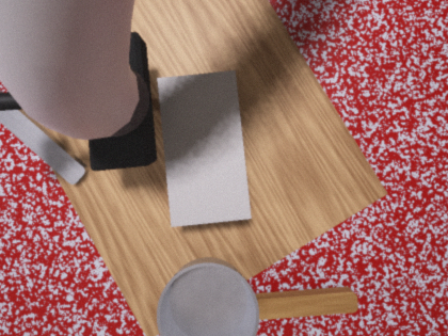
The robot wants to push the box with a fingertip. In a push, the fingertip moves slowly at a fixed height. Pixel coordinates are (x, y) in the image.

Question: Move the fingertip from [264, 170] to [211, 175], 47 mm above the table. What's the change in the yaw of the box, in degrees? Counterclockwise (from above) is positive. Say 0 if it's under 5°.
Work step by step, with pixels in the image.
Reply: In the image, it goes mostly left.
The center of mass is at [204, 145].
The push's line passes below the center of mass.
Pushing left, below the center of mass, turns it clockwise.
Answer: -24
